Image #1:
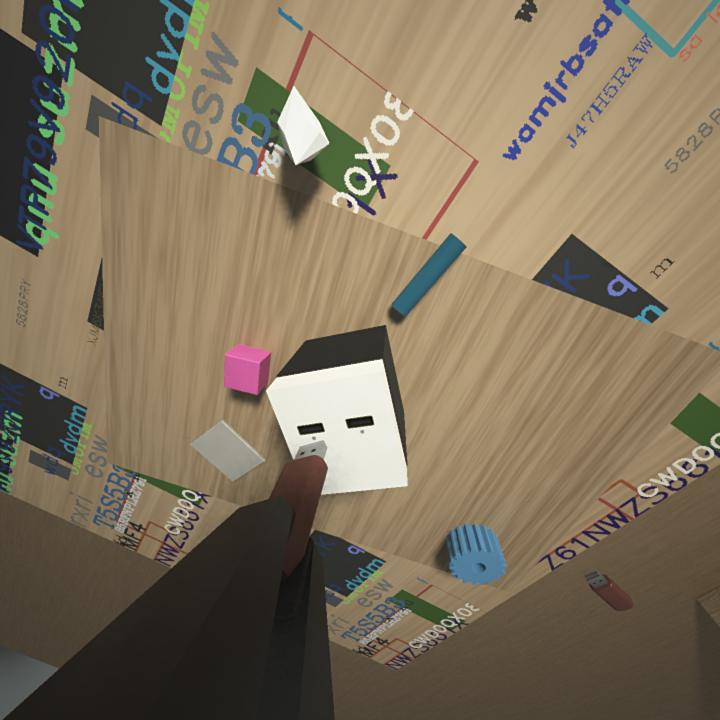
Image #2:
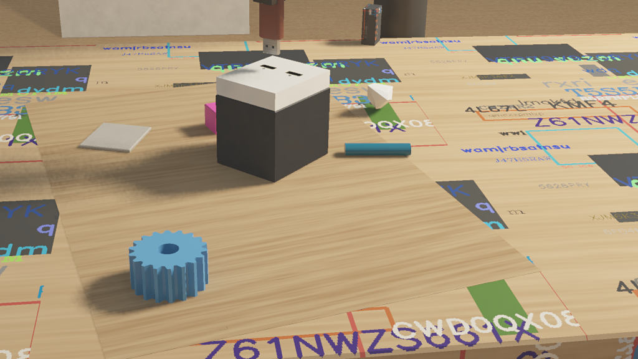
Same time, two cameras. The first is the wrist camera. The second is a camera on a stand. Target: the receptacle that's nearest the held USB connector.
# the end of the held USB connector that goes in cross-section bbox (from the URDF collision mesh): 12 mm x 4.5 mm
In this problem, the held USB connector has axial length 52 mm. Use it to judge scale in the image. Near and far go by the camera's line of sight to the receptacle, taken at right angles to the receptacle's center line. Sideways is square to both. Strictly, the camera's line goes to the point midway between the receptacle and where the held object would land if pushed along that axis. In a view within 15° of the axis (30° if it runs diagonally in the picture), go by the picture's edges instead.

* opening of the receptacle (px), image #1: [310, 428]
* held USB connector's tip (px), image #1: [313, 446]
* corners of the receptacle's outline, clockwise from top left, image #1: [297, 426], [321, 422], [324, 431], [300, 434]
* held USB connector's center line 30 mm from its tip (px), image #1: [291, 505]
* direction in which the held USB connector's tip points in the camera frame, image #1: [0.09, -0.38, 0.92]
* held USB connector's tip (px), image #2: [271, 53]
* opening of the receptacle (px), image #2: [268, 67]
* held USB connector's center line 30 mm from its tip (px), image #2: [271, 13]
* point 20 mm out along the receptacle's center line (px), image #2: [268, 40]
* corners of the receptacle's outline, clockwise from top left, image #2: [259, 66], [263, 64], [276, 67], [272, 69]
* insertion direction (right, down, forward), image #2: [-0.03, 0.90, 0.43]
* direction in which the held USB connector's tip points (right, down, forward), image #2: [-0.03, 0.90, 0.43]
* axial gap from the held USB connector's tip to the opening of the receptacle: 11.7 mm
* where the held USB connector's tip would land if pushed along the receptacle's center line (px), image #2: [271, 68]
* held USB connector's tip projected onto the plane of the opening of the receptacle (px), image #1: [319, 430]

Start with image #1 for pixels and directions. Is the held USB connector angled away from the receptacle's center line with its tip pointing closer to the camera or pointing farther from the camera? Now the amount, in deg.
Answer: 0.0°

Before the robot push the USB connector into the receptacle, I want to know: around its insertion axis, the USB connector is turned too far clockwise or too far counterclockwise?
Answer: Too far counterclockwise

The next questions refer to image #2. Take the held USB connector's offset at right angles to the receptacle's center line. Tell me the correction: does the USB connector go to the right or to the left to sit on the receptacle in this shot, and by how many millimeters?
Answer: To the left, 2.3 millimeters
